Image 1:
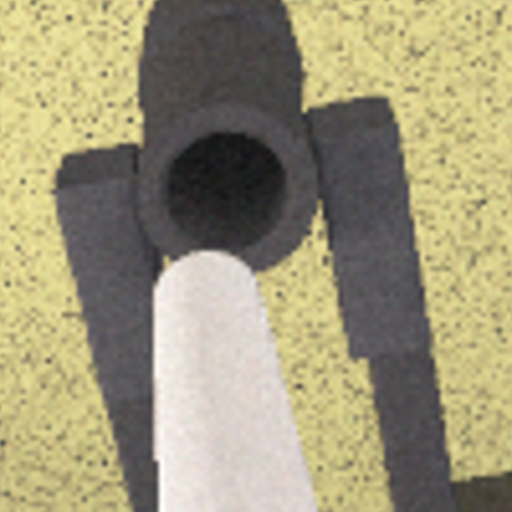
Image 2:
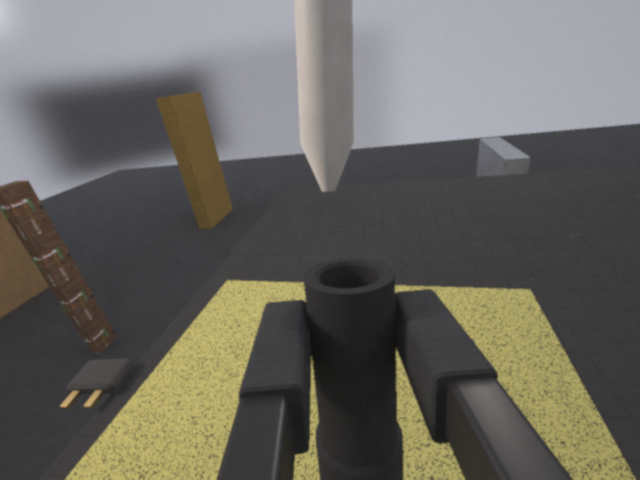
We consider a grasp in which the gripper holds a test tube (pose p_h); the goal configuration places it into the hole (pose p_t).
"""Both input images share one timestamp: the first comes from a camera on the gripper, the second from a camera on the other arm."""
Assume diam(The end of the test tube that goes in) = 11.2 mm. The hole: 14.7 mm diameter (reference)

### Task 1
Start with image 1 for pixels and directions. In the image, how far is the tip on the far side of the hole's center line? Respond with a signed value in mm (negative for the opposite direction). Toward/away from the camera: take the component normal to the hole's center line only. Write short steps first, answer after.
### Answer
Image 1: tip at [203, 277], hole at [227, 193]
Image 2: tip at [328, 191], hole at [348, 273]
Let g be the gap along the axis, d the offset away from image 1's camera, and s the offset to the right in image 1
s ≈ -3.0 mm
In image 1 it looks 8.8 mm out along the axis: 0.31 g + 0.95 d + 0.02 s = 8.8
In image 2 it looks 17.8 mm out along the axis: 0.92 g - 0.39 d - 0.03 s = 17.8
Solving: g = 20.4 mm, d = 2.7 mm
=> 2.7

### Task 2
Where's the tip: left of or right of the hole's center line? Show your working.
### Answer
Tip at [203, 277], hole at [227, 193]
Gap along the axis ≈ 20.4 mm
Pushed straight in, it lands at [202, 215]
Its miss has a component of 25.2 px left
Scale that way ≈ 8.44 px/mm
Offset = 25.2 / 8.44 = 3.0 mm
=> Left

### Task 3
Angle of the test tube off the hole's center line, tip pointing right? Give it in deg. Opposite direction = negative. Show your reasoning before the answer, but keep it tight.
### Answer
Tip at [203, 277]
50 mm back along its center line: [228, 451]
If it were straight, that would be at [206, 505]
The difference has a component of 23.9 px right
At about 12.76 px/mm, that's 23.9 / 12.76 = 1.9 mm
Its rear end leans asin(1.9 / 50) = 2° that way, so its tip points left
=> -2

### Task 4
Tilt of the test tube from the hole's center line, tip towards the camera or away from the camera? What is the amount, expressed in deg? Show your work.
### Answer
Tip at [203, 277]
50 mm back along its center line: [228, 451]
If it were straight, that would be at [206, 505]
The difference has a component of 51.7 px towards the camera
At about 11.3 px/mm, that's 51.7 / 11.3 = 4.6 mm
Its rear end leans asin(4.6 / 50) = 5° that way, so its tip points away from the camera
=> Away, 5°
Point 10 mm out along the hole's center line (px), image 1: [229, 221]
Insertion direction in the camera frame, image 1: [0.02, -0.38, 0.93]
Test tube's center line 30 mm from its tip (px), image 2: [324, 36]
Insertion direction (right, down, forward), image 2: [0.08, 0.95, 0.29]
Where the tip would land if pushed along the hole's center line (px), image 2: [335, 278]

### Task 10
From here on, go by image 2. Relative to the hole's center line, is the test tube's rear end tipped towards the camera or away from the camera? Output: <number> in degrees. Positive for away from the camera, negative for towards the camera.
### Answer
5
